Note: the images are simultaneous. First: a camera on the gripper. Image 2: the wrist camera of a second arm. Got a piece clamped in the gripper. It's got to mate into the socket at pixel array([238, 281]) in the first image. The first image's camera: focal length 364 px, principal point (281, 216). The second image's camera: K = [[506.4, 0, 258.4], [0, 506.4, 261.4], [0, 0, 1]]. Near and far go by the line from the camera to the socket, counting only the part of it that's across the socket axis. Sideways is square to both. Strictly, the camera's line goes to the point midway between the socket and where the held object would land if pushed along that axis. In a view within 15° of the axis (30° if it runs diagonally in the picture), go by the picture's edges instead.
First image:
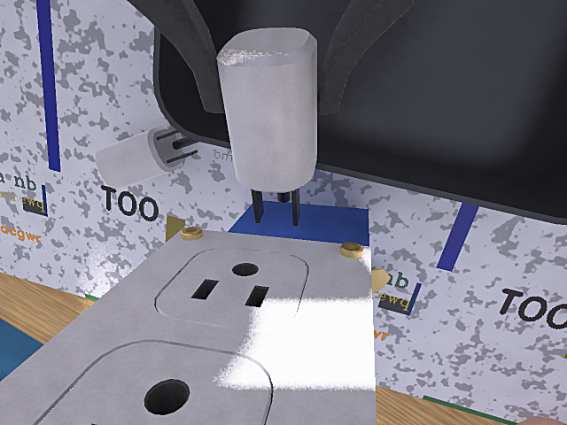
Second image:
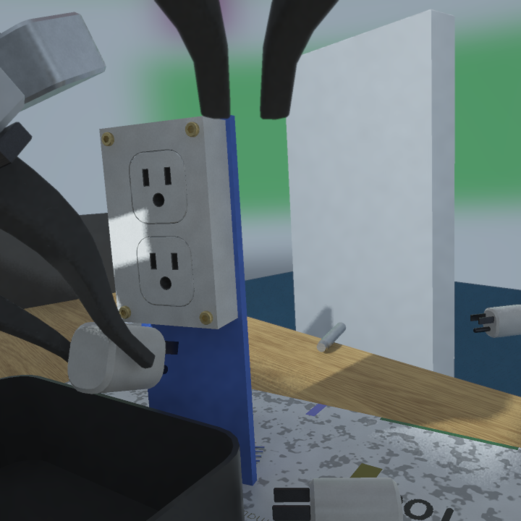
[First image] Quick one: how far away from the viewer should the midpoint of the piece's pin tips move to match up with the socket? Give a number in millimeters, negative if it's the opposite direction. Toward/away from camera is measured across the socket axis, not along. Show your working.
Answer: The first image: tip at (281, 209), socket at (238, 281)
The second image: tip at (165, 357), socket at (164, 271)
Let g be the gap along the axis, d the offset away from the first image's camera, and s the offset to the right in the first image
s ≈ 12.4 mm
In the first image it looks 23.6 mm out along the axis: 0.86 g + 0.52 d - 0.04 s = 23.6
In the second image it looks 41.3 mm across the axis (down is positive): 1.0 d - 0.01 s = 41.3
Solving: g = 3.0 mm, d = 41.4 mm
Final answer: -41.4
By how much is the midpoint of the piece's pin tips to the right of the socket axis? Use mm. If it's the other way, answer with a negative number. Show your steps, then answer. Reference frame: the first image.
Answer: Tip at (281, 209), socket at (238, 281)
Gap along the axis ≈ 3.3 mm
Pushed straight in, it lands at (280, 218)
Its miss has a component of 41.8 px to the right
Scale that way ≈ 3.36 px/mm
Offset = 41.8 / 3.36 = 12.4 mm
Final answer: 12.4
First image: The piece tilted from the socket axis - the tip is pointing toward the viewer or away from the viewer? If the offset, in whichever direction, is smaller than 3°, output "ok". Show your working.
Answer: If it were straight, the piece would be seen about 70° from end-on
It's seen about 51° from end-on
Its tail end leans 70 - 51 = 19° toward the viewer, so its tip points away from the viewer
Final answer: Away
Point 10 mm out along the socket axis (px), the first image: (236, 244)
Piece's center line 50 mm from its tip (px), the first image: (269, 60)
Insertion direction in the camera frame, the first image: [-0.01, 0.93, 0.36]
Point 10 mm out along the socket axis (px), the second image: (152, 275)
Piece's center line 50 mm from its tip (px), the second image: (96, 357)
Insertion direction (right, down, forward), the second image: [0.41, -0.16, 0.90]
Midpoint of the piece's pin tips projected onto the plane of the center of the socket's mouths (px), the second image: (169, 355)
